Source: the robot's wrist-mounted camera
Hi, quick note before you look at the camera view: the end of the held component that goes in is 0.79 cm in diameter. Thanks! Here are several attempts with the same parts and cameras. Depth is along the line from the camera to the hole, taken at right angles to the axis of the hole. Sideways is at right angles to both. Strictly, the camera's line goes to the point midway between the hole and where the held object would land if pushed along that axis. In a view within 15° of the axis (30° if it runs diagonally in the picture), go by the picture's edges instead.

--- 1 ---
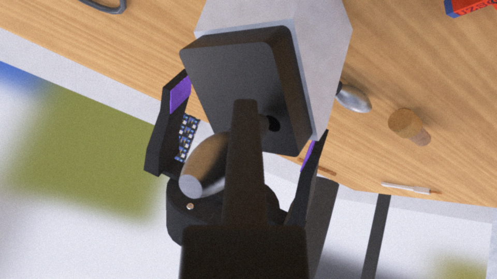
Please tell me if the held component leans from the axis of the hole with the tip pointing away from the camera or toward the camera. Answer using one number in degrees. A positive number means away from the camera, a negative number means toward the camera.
21
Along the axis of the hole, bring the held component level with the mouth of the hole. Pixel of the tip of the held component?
(264, 117)
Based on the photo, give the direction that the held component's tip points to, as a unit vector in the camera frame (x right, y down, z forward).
[0.40, -0.38, 0.84]

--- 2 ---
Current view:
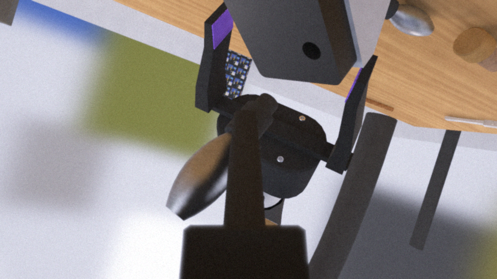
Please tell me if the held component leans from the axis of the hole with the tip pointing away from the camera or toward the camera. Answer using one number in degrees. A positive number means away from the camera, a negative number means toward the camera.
0
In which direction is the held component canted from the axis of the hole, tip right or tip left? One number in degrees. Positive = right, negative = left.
0
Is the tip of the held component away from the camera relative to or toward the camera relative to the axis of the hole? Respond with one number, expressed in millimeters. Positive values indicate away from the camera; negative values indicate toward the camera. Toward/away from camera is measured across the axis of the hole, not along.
0.0
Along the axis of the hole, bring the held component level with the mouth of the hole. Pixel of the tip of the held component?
(311, 51)
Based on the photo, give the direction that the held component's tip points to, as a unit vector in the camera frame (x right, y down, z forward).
[0.59, -0.72, 0.36]

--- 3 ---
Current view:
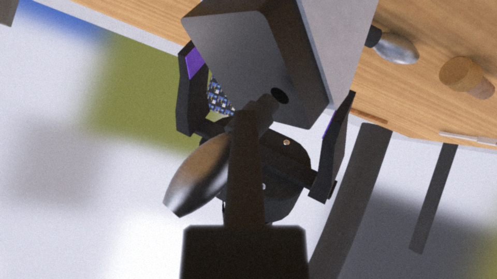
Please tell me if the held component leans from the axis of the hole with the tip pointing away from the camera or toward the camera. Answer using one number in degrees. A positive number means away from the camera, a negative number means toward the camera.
-2
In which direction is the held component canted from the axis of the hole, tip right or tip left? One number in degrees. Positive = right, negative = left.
2
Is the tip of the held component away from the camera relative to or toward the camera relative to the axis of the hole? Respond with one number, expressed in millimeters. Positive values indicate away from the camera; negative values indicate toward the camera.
-3.5
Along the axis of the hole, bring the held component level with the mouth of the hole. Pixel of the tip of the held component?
(280, 90)
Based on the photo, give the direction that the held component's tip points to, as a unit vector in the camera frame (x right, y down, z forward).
[0.63, -0.71, 0.32]

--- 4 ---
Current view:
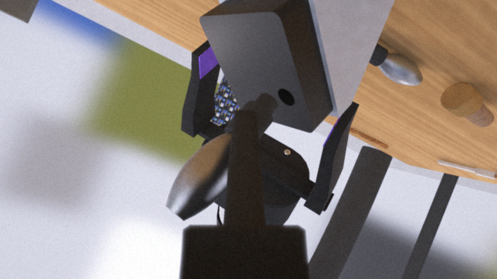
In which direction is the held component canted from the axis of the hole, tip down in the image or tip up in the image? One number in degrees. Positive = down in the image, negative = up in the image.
-6
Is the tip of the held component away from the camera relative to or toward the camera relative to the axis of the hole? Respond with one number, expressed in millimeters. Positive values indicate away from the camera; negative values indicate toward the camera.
-6.4
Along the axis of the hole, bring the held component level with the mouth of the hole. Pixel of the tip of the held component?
(287, 84)
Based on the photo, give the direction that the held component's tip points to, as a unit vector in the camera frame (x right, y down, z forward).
[0.59, -0.72, 0.36]

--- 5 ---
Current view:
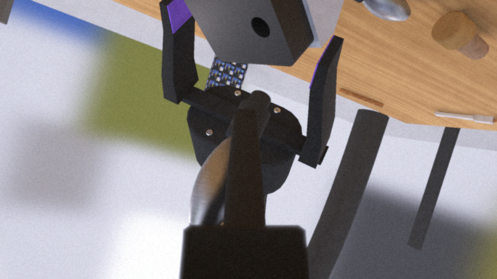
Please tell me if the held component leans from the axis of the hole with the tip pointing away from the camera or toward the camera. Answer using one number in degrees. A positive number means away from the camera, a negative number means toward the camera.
6
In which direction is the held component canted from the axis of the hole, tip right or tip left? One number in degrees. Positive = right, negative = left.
-13
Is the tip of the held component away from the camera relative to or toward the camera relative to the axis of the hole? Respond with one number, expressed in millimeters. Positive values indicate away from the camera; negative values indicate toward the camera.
5.7
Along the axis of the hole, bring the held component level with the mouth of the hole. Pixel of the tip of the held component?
(286, 67)
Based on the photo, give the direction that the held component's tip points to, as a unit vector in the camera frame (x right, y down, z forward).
[0.38, -0.83, 0.41]

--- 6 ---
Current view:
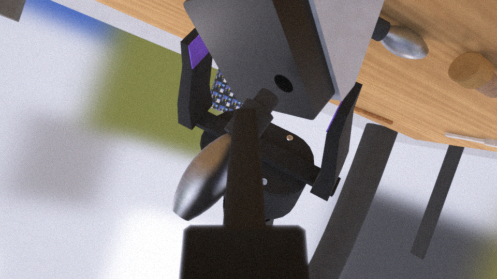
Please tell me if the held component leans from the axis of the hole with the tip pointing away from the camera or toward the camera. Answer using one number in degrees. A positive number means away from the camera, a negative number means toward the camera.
-14
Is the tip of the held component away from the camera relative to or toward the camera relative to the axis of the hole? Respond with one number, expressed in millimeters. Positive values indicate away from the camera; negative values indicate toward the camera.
-2.6
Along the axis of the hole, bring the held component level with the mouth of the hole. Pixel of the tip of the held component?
(284, 79)
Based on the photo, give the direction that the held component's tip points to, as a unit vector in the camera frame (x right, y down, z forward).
[0.60, -0.80, 0.11]

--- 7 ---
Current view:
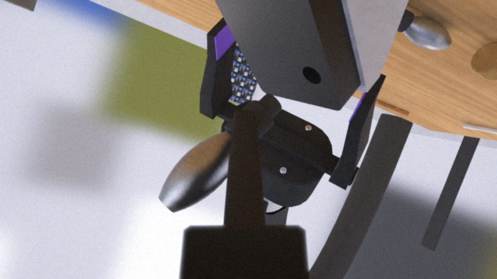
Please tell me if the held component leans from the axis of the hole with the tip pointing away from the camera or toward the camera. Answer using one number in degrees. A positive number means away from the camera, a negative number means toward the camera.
-5
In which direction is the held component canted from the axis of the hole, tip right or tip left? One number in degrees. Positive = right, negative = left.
4
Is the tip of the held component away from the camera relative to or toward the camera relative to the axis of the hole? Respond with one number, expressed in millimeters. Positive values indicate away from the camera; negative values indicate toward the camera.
-1.4
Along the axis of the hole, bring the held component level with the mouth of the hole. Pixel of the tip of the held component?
(305, 67)
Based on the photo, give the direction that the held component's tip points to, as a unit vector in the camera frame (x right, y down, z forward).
[0.70, -0.68, 0.21]

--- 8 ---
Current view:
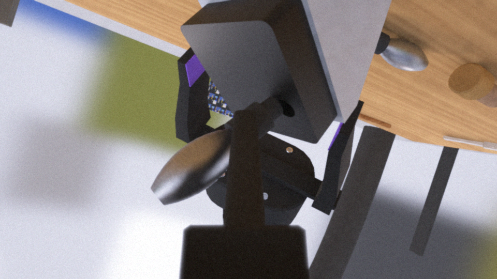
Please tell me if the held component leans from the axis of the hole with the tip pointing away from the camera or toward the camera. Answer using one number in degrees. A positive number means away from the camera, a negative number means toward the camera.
-5
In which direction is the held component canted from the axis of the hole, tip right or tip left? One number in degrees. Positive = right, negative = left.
11
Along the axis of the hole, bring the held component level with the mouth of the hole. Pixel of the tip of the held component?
(277, 103)
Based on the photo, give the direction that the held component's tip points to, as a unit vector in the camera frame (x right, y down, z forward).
[0.76, -0.60, 0.26]
